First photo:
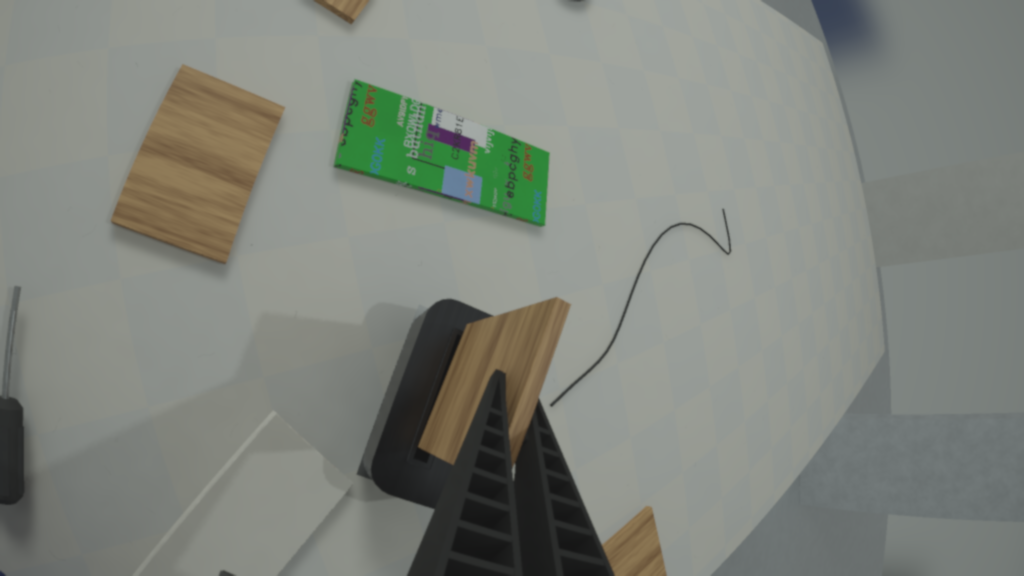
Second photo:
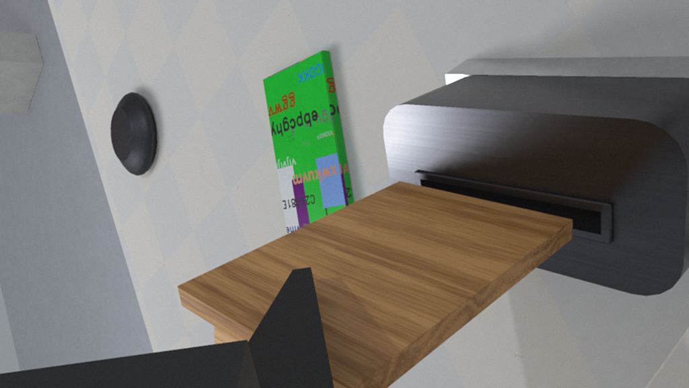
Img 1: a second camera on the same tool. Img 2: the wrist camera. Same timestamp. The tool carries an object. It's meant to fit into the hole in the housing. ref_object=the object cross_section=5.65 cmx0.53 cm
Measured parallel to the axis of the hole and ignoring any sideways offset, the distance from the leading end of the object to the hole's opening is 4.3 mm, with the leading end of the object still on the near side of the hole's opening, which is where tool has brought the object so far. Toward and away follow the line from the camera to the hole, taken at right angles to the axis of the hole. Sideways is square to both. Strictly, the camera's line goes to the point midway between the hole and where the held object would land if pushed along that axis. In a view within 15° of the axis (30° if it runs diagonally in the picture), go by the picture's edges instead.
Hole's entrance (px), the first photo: [442, 398]
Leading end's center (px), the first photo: [448, 387]
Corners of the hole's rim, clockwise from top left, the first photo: [457, 334], [470, 339], [426, 463], [413, 458]
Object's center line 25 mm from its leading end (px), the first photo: [467, 388]
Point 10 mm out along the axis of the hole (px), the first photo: [447, 398]
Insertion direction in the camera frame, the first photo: [-0.37, 0.21, 0.91]
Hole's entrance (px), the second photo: [499, 203]
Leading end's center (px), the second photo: [476, 206]
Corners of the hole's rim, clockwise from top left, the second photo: [420, 179], [601, 212], [601, 234], [422, 197]
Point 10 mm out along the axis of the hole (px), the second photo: [479, 217]
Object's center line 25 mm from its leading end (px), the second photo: [421, 238]
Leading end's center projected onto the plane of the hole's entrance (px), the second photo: [484, 200]
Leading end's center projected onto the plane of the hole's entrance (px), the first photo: [445, 387]
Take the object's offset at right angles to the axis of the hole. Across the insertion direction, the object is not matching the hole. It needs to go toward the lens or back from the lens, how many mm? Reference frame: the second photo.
Toward the lens, 4 mm.
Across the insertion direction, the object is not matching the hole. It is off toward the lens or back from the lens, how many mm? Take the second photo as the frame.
Back from the lens, 4 mm.
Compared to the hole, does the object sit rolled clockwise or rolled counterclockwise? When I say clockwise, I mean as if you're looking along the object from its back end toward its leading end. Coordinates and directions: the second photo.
Clockwise
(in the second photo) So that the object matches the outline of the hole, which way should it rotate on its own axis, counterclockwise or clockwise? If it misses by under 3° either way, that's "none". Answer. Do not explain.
none
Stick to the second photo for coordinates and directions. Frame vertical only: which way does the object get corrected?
Toward the bottom
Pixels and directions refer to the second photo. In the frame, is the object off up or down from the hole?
up
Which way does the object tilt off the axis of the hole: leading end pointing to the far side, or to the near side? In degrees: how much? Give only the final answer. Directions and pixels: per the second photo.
3° to the far side
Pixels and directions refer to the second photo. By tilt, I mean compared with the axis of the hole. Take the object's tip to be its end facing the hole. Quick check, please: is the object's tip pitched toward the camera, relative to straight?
No
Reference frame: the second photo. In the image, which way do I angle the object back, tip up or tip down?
Tip up
